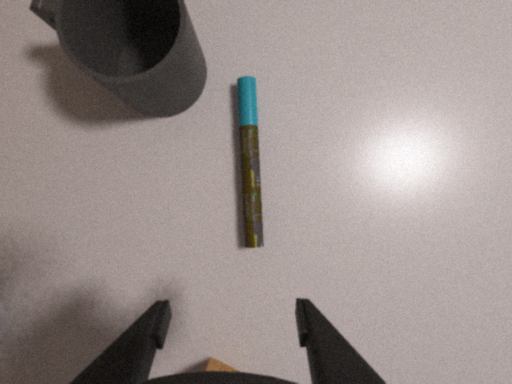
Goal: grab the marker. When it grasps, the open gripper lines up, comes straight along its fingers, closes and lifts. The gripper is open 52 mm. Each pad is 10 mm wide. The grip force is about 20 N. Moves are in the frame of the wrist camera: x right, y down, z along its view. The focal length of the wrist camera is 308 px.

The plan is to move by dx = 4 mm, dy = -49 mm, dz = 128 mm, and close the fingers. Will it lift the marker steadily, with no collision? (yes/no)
yes

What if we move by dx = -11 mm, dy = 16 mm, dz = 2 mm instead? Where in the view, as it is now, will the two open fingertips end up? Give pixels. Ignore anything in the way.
(146, 342) and (268, 341)

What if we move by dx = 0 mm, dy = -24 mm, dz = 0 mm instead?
(170, 250) and (295, 249)
